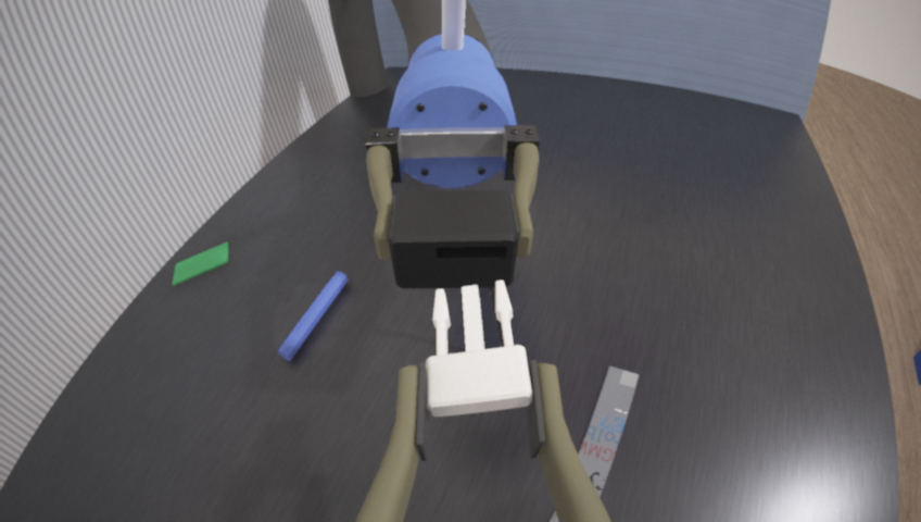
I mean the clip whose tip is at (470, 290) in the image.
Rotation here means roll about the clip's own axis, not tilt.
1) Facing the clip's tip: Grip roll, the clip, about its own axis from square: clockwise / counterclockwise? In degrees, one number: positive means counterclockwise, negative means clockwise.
-8.6
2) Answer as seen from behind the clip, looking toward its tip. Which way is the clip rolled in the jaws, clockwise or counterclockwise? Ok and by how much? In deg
counterclockwise, 8.6 deg
